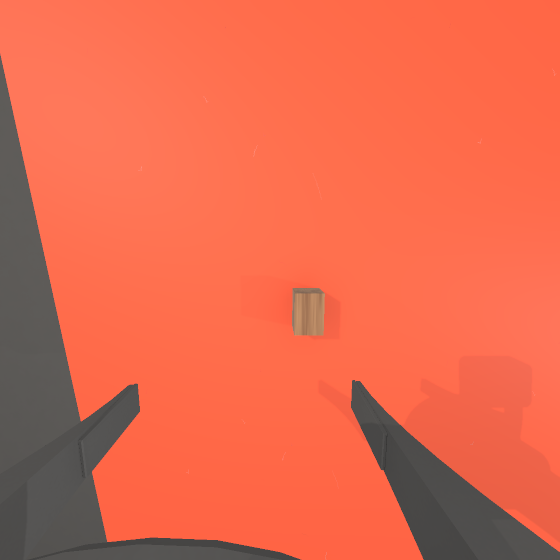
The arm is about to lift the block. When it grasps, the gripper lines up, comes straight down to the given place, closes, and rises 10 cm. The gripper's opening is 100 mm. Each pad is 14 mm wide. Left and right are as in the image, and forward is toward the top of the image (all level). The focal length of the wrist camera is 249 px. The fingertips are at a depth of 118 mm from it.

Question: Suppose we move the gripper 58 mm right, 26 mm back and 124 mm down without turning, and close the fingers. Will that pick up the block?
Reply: No

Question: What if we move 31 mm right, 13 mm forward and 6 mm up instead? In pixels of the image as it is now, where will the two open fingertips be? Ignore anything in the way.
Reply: (200, 377) and (424, 373)

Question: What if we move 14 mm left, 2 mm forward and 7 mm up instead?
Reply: (99, 404) and (326, 400)

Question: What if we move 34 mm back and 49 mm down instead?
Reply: (181, 399) and (327, 396)

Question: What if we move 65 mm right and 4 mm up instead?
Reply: (278, 399) and (491, 396)
